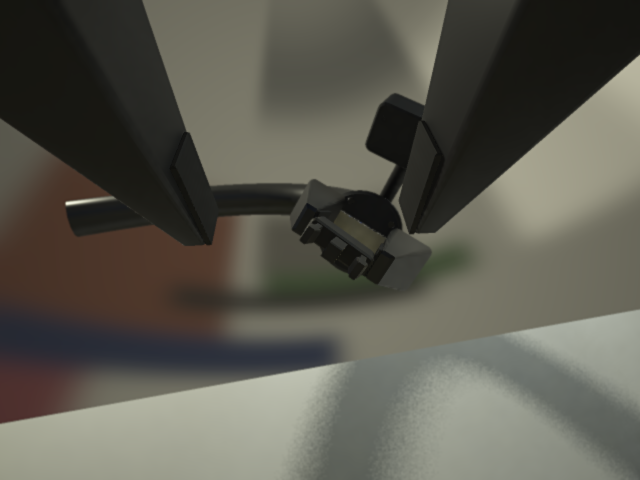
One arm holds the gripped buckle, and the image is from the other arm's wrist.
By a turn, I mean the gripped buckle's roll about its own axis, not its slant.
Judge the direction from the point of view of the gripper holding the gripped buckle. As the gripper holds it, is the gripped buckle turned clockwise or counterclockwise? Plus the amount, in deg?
counterclockwise, 4°

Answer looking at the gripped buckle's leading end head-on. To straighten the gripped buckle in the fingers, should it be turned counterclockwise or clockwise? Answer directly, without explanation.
counterclockwise

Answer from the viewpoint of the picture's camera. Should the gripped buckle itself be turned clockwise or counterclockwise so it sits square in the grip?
counterclockwise

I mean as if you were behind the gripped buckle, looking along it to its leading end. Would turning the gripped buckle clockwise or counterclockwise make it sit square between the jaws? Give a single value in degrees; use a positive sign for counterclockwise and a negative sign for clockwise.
-4
